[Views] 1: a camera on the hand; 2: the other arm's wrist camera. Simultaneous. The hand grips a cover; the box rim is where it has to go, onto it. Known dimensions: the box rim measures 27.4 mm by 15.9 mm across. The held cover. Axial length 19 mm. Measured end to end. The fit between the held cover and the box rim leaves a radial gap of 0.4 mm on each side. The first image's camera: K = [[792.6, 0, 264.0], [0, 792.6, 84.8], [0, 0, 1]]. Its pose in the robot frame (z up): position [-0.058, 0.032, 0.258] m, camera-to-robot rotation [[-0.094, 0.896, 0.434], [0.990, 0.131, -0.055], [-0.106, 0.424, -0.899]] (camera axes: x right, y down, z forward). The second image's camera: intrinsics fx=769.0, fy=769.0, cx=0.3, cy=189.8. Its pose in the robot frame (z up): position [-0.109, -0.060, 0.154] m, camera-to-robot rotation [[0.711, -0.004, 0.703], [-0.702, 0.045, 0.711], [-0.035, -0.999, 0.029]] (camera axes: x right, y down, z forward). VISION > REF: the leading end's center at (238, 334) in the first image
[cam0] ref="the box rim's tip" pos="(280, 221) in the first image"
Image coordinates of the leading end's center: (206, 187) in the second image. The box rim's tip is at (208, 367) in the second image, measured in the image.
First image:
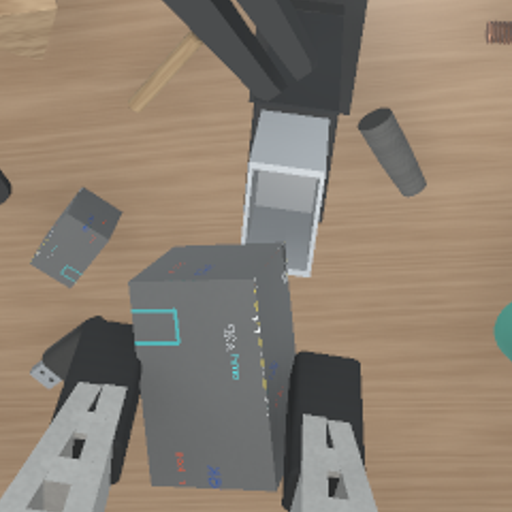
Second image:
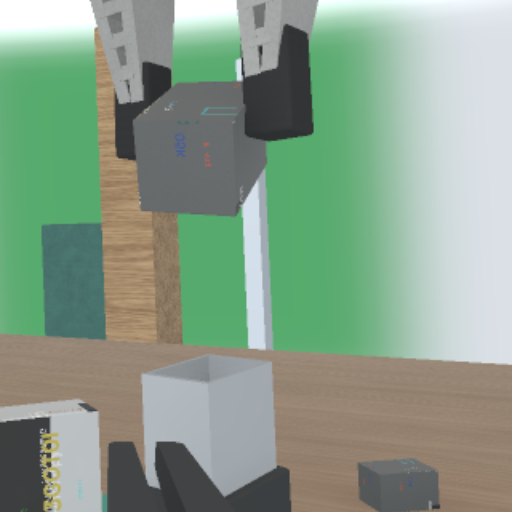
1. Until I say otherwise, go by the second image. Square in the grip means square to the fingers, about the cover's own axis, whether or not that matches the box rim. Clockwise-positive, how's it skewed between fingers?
-15°
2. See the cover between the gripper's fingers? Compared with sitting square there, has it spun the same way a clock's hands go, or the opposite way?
It has spun the opposite way to a clock's hands, by 15°.
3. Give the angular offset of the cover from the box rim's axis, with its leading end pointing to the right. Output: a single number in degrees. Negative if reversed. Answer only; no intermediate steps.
1
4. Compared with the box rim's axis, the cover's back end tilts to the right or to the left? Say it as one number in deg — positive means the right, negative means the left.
-1
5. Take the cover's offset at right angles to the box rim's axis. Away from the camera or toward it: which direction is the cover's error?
Toward the camera.
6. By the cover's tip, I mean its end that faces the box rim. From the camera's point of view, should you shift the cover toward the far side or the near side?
The far side
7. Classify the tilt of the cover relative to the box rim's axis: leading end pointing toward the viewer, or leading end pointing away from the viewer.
away
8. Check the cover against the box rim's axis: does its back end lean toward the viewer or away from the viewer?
toward
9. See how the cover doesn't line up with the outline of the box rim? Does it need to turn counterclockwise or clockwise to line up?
clockwise
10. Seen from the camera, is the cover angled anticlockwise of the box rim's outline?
Yes
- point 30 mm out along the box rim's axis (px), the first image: (265, 318)
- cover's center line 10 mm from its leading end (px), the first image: (220, 359)
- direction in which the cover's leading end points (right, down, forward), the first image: [0.25, -0.08, 0.97]
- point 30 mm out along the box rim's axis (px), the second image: (202, 230)
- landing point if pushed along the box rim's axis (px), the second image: (214, 373)
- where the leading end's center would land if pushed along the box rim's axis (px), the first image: (263, 202)
